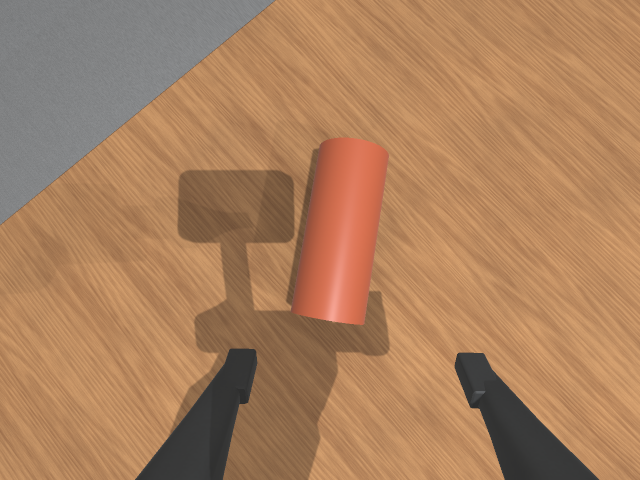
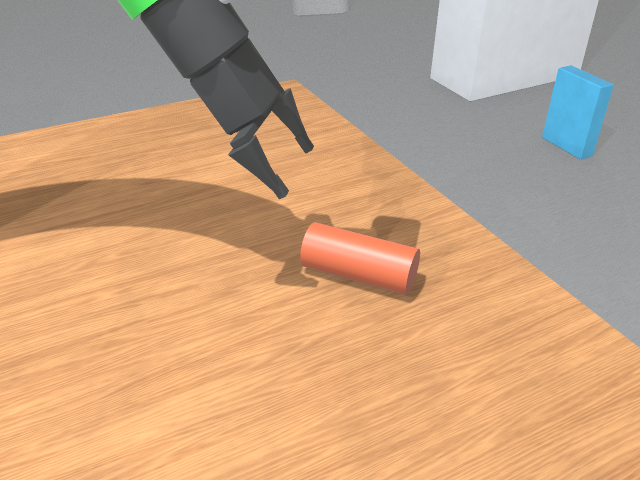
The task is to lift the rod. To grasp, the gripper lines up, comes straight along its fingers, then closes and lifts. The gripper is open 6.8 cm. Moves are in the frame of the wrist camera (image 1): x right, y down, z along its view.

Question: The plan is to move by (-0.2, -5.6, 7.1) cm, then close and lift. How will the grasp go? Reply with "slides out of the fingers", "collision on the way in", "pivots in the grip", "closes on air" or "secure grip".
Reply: slides out of the fingers

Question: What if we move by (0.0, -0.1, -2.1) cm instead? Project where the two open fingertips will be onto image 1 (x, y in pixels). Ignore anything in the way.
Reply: (244, 376) and (481, 380)

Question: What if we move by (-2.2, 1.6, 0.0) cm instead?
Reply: (194, 402) and (392, 406)

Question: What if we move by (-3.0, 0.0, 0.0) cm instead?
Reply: (170, 356) and (367, 359)

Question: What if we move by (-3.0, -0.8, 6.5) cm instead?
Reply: (220, 302) and (352, 304)

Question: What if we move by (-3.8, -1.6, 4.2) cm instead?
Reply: (190, 292) and (338, 294)

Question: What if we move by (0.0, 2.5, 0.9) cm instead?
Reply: (261, 417) and (446, 421)

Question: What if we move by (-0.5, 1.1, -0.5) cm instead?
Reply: (238, 392) and (444, 396)
